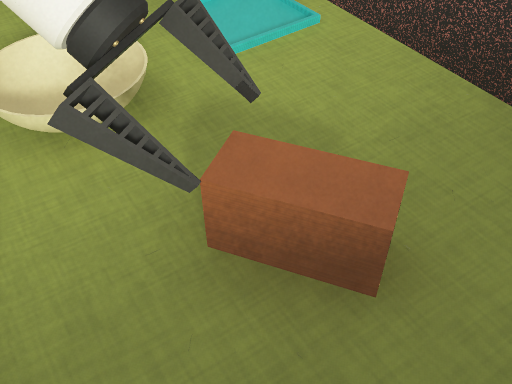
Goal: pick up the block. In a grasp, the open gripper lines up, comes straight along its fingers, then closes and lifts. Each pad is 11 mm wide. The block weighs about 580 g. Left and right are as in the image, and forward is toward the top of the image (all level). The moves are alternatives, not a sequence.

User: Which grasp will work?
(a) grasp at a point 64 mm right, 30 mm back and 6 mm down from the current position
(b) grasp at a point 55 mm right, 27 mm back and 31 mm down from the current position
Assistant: (b)
